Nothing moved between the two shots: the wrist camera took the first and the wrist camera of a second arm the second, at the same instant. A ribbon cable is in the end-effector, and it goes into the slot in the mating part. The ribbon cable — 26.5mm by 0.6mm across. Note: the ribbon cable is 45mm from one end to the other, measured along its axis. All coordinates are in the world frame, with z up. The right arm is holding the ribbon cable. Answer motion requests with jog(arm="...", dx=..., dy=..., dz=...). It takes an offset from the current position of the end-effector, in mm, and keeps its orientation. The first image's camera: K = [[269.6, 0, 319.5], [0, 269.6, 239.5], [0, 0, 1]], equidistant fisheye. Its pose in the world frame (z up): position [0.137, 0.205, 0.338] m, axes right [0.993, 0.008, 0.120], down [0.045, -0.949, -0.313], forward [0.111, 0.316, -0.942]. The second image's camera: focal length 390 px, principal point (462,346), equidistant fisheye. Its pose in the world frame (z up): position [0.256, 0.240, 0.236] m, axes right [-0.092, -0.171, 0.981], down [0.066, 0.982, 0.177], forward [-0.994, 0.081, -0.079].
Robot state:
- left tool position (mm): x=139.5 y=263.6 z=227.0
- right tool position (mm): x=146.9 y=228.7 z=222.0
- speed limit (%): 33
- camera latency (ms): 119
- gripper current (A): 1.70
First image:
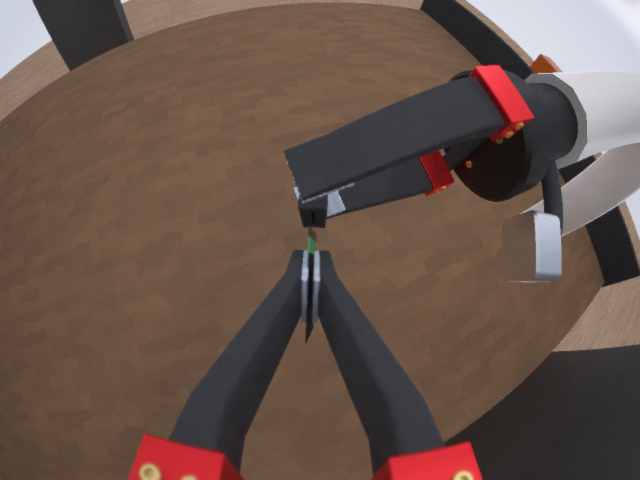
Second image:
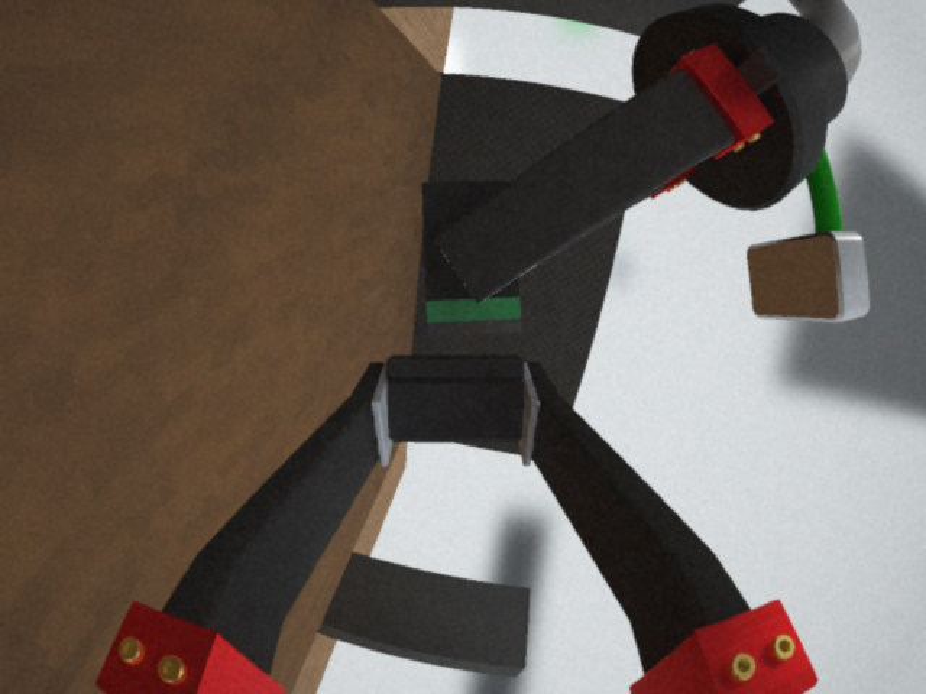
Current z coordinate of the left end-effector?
227.0
